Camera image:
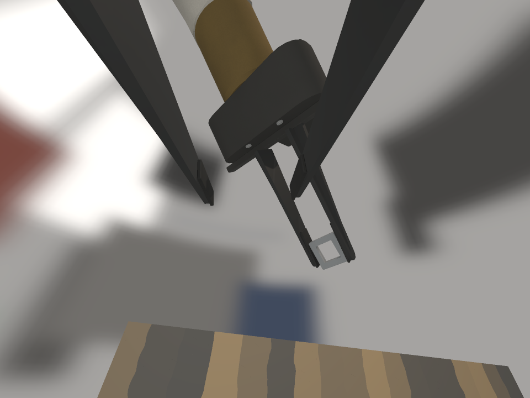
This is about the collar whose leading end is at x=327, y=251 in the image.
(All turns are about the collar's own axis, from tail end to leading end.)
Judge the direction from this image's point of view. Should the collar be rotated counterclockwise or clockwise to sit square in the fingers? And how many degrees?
8 deg clockwise
